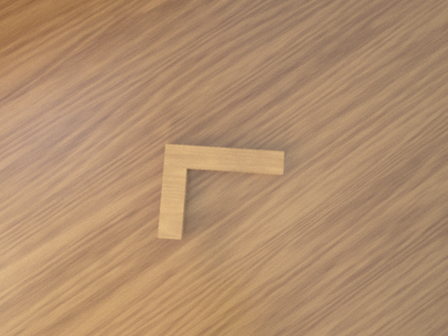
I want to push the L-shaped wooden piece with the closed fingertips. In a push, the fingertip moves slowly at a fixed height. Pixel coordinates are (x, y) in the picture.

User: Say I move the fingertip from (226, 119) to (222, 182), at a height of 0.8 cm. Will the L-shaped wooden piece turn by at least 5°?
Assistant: Yes
